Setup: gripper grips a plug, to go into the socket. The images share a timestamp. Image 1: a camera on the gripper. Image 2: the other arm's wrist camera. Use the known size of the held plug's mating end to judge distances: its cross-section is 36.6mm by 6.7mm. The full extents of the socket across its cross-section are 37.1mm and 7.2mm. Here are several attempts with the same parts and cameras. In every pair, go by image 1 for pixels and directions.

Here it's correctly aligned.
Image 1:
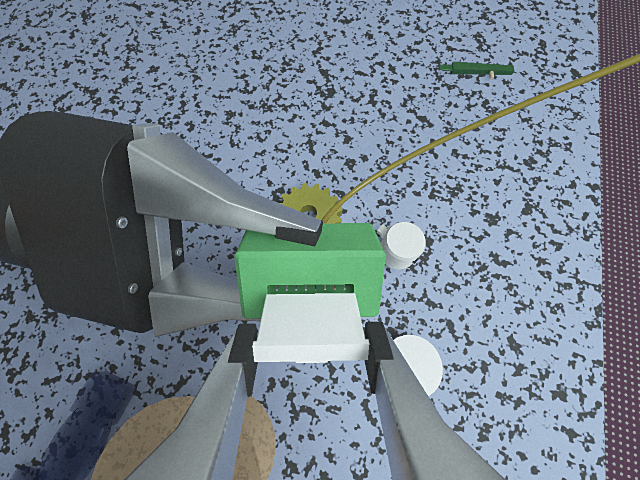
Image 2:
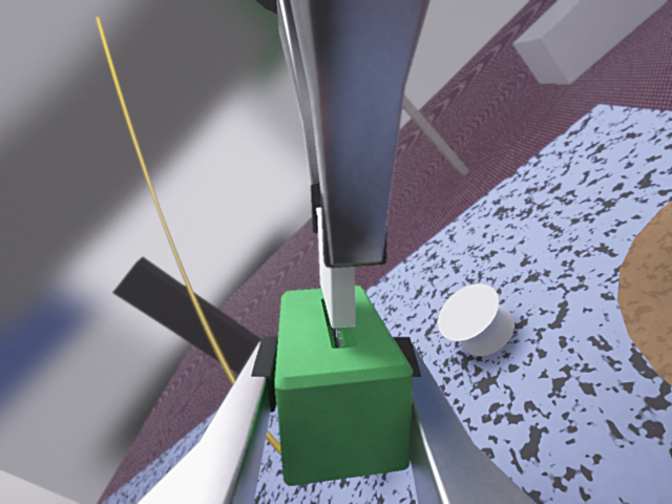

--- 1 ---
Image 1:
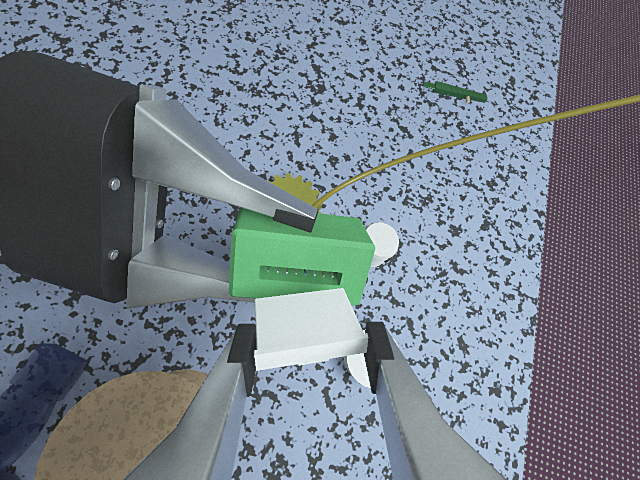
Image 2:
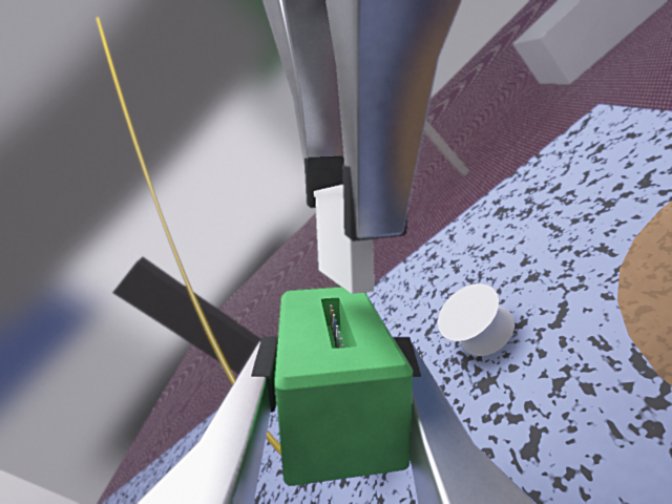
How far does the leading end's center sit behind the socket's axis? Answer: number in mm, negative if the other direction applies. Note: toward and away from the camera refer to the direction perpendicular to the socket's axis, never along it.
2.2
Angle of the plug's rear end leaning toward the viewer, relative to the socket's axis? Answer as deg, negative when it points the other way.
-1
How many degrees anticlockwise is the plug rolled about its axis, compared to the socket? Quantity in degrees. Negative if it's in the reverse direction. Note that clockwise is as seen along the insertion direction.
10
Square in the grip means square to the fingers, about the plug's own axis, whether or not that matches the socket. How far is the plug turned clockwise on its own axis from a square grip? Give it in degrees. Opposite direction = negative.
0
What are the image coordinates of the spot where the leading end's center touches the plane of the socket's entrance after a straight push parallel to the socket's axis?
(298, 280)

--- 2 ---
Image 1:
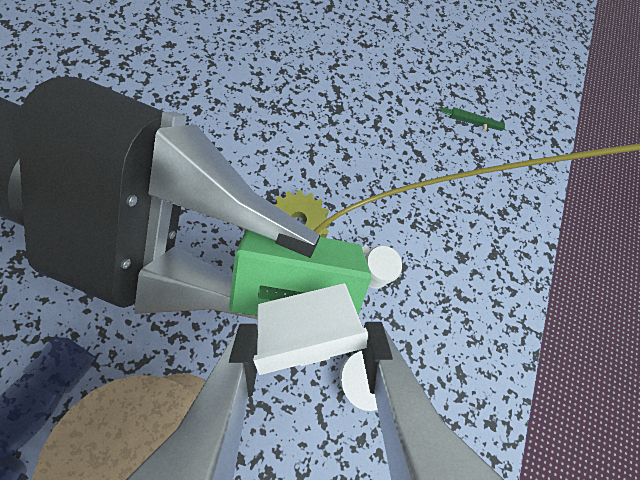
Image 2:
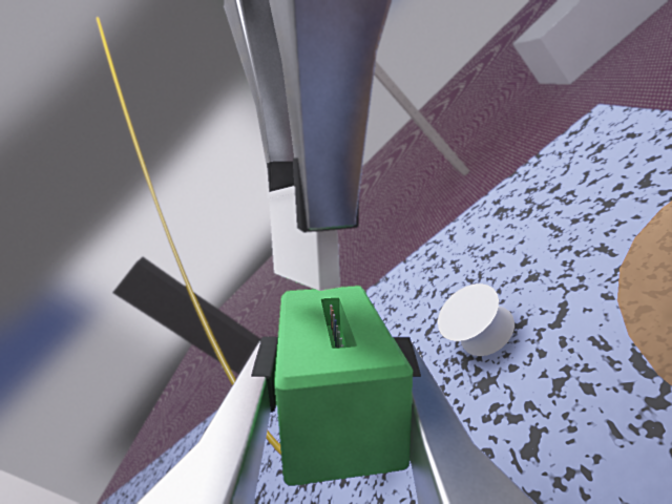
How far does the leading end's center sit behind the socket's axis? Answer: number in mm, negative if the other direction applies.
-9.9
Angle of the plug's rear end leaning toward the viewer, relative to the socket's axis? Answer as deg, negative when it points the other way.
-1
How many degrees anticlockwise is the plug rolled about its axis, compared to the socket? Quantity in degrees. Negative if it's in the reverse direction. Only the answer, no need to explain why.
23
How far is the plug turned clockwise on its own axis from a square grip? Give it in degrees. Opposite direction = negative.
-10
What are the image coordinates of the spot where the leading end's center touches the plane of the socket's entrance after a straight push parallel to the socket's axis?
(303, 280)

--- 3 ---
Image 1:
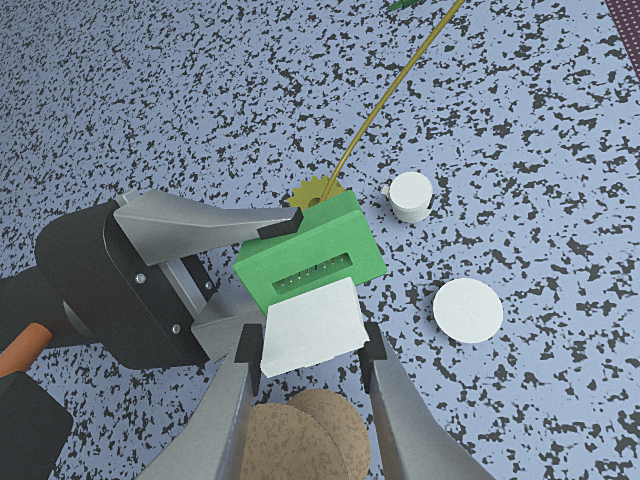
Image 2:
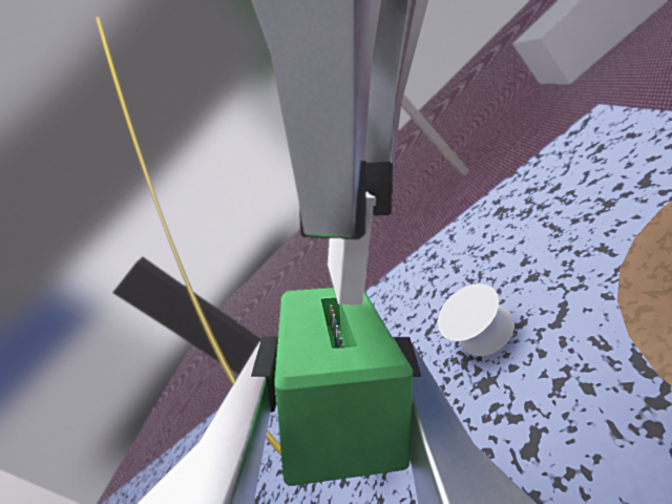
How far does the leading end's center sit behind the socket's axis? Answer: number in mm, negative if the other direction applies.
2.7
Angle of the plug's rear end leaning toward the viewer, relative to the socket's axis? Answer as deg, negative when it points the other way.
-6
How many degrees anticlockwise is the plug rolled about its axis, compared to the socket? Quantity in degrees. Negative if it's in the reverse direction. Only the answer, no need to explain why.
-2
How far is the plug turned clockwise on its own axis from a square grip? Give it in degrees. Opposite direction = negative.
-24
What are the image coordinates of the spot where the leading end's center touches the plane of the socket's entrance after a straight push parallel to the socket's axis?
(311, 279)

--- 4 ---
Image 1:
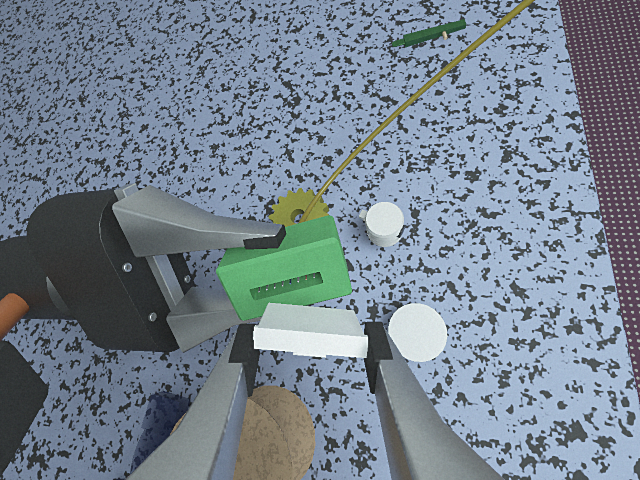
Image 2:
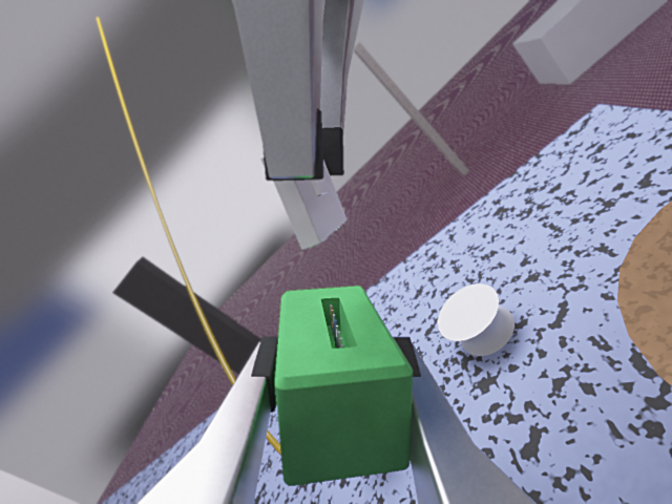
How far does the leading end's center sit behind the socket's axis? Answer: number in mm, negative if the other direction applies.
-4.9
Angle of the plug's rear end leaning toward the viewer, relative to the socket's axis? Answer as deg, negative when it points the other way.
20
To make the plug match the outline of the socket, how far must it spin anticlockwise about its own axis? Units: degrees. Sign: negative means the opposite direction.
22
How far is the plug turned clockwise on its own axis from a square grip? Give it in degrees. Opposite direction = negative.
6
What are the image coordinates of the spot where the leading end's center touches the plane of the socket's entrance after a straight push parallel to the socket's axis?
(310, 279)
